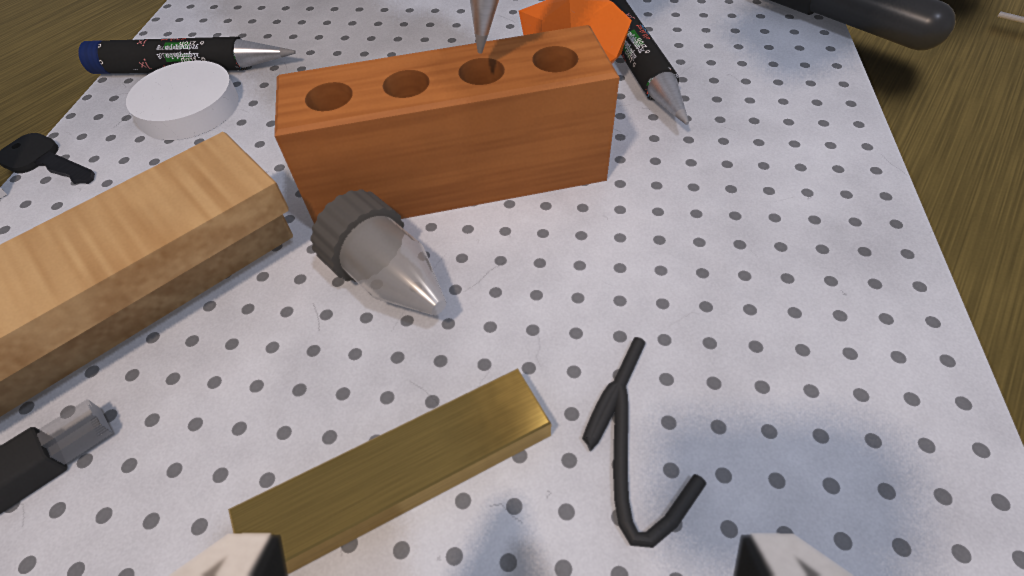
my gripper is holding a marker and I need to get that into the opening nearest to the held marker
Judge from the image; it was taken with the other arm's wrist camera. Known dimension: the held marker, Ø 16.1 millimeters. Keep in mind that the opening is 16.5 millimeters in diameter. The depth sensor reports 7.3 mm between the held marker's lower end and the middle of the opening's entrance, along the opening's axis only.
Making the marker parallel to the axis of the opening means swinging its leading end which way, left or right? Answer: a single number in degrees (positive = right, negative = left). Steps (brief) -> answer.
Leading end at (480, 52)
10 mm back along its center line: (482, 23)
If it were straight, that would be at (477, 25)
The difference has a component of 4.7 px right
At about 3.01 px/mm, that's 4.7 / 3.01 = 1.6 mm
Its rear end leans asin(1.6 / 10) = 9° that way, so its leading end points left
So: +9
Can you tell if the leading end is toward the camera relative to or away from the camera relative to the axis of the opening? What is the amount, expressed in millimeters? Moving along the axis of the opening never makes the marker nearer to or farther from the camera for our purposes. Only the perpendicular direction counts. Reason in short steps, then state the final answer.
Leading end at (480, 52), opening at (481, 71)
Gap along the axis ≈ 7.3 mm
Pushed straight in, it lands at (481, 71)
Its miss has a component of 0.2 px toward the camera
Scale that way ≈ 1.64 px/mm
Offset = 0.2 / 1.64 = 0.1 mm
So: 0.1 mm toward
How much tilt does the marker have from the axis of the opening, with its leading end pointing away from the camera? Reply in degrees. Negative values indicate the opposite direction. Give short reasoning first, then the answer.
Leading end at (480, 52)
10 mm back along its center line: (482, 23)
If it were straight, that would be at (477, 25)
The difference has a component of 1.2 px away from the camera
At about 1.61 px/mm, that's 1.2 / 1.61 = 0.7 mm
Its rear end leans asin(0.7 / 10) = 4° that way, so its leading end points toward the camera
So: -4
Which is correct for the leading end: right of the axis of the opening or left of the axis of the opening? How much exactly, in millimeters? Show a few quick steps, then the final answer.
Leading end at (480, 52), opening at (481, 71)
Gap along the axis ≈ 7.3 mm
Pushed straight in, it lands at (481, 71)
Its miss has a component of 0.2 px right
Scale that way ≈ 2.81 px/mm
Offset = 0.2 / 2.81 = 0.1 mm
So: 0.1 mm right
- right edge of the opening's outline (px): (504, 69)
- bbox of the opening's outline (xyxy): [458, 57, 504, 84]
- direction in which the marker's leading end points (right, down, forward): [-0.11, 0.67, 0.74]
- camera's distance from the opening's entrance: 22.2 cm
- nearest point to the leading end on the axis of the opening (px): (479, 52)
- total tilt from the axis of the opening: 10 degrees
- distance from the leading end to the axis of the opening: 0.1 mm
